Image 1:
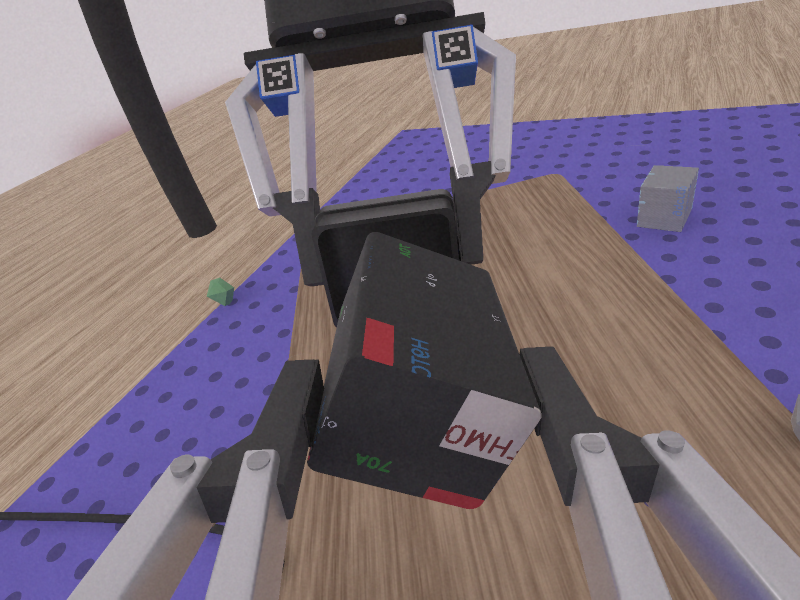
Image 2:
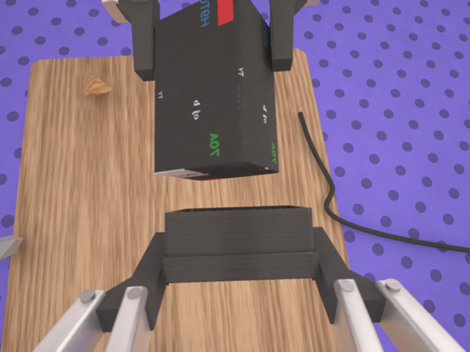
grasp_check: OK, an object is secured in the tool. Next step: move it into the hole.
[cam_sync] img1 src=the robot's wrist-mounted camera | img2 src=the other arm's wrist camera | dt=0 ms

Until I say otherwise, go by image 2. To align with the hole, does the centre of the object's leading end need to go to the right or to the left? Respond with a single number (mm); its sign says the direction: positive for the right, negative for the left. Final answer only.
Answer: 8.3
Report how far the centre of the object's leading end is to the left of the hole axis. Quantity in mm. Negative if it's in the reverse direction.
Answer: 8.3
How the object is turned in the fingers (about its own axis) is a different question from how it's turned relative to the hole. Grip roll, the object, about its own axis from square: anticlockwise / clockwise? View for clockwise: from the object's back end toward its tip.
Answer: clockwise
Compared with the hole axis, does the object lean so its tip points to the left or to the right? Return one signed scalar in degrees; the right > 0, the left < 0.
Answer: 0
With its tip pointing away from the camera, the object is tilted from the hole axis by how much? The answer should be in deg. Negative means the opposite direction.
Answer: -3
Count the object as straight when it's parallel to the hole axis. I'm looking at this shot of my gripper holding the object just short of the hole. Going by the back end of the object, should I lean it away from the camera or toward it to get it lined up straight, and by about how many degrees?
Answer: Toward the camera, 3°
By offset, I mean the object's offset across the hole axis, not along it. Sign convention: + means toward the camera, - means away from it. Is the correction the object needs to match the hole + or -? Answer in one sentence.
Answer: The correction is +.
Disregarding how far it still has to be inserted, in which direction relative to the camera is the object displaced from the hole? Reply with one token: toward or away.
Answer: away
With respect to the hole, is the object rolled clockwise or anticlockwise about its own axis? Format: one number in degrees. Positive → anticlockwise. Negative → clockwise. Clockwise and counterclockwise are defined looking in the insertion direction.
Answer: -29
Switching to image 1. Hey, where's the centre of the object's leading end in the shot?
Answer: (413, 294)
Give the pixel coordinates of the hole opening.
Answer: (390, 272)
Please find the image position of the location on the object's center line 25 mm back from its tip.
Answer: (415, 332)
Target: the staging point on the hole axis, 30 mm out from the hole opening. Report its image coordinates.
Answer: (387, 307)
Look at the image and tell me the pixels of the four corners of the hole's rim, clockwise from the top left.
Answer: (314, 230), (449, 211), (460, 310), (338, 326)
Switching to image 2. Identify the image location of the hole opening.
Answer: (238, 208)
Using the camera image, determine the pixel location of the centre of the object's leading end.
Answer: (218, 173)
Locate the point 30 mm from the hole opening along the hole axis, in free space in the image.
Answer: (236, 140)
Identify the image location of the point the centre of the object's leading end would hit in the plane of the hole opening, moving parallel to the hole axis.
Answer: (219, 208)
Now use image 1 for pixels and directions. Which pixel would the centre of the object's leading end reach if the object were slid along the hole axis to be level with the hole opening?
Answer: (413, 277)
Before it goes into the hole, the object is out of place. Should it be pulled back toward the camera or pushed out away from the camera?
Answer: Pulled back
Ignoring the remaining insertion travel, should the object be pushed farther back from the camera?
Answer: No.
